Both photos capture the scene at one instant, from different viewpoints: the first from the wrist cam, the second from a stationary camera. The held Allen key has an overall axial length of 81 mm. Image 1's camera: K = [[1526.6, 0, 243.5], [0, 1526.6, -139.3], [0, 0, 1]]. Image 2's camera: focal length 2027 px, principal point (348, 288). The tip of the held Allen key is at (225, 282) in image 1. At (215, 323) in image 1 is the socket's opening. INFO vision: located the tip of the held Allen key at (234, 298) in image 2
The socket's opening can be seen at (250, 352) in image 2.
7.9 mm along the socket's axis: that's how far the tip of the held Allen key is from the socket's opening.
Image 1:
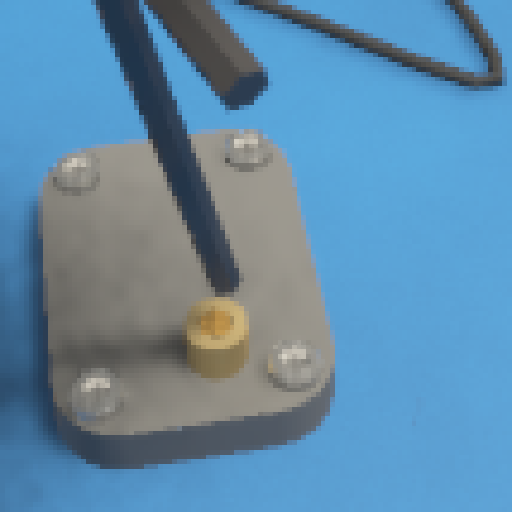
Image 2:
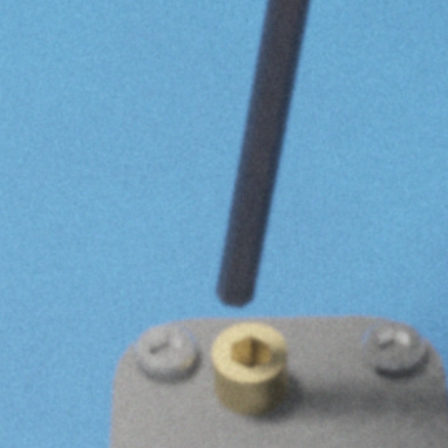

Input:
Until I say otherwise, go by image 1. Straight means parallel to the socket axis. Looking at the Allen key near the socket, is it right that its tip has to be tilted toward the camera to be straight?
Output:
Yes
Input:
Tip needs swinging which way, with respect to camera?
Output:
Toward the camera.
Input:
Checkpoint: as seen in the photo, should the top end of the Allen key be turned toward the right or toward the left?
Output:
right
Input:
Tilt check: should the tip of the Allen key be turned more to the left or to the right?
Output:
left
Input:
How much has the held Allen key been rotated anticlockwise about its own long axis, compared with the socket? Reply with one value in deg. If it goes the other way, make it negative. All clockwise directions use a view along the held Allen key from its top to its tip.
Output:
23
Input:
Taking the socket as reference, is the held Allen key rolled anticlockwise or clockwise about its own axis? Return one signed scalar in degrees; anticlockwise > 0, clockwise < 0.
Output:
23
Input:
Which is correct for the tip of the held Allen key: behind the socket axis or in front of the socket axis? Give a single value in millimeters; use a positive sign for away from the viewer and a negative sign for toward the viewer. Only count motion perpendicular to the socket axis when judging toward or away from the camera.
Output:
-0.4
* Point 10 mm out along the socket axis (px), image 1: (212, 268)
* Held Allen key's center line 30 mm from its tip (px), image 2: (282, 37)
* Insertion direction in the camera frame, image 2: [-0.02, 0.65, 0.76]
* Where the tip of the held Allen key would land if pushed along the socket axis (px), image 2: (236, 348)
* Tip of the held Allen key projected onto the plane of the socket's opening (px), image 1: (228, 325)
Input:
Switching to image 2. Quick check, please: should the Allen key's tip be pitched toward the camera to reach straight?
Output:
No
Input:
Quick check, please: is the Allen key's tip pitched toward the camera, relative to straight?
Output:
Yes
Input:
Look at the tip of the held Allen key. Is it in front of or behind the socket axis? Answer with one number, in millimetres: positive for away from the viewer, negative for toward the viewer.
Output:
0.5
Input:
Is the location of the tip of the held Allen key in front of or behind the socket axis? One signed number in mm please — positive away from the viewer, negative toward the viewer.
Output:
0.5
